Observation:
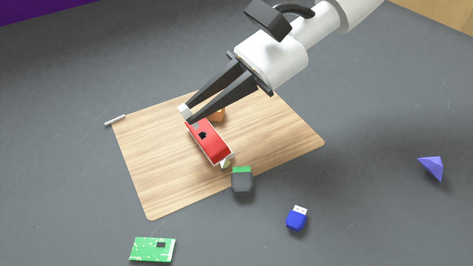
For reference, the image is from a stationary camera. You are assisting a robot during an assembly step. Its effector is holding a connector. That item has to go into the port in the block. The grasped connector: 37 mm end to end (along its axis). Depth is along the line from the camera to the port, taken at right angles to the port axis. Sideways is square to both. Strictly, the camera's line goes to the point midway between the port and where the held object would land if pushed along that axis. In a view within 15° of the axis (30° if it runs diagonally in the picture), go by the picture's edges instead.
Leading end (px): [195, 126]
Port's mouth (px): [202, 135]
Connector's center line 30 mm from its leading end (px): [184, 111]
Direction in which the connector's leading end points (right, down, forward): [0.38, 0.64, 0.67]
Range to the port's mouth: 47.7 cm
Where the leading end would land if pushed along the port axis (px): [200, 134]

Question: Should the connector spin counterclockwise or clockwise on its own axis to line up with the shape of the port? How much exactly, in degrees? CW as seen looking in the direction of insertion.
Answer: Hard to tell from this view: probably between 32° clockwise and 6° counterclockwise. I'd look again from closer, or from another side.

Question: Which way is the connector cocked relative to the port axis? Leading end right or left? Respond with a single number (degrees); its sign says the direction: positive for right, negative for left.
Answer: 1

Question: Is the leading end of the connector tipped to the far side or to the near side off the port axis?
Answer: Near side

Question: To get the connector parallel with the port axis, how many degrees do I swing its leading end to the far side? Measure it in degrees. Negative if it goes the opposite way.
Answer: 7
